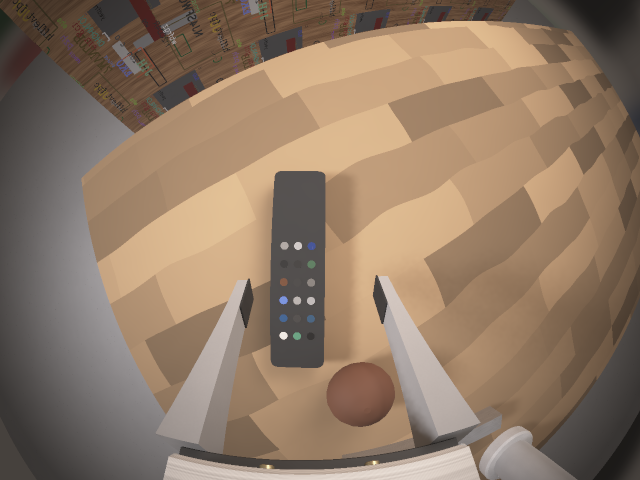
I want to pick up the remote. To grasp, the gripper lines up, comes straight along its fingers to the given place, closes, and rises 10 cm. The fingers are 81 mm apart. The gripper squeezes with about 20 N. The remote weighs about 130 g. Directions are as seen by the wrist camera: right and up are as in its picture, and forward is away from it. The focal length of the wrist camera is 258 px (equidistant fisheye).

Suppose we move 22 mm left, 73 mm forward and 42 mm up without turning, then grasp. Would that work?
Yes

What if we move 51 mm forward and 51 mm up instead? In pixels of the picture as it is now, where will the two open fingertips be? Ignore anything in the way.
(267, 217) and (361, 215)

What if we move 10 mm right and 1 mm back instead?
(267, 289) and (389, 285)
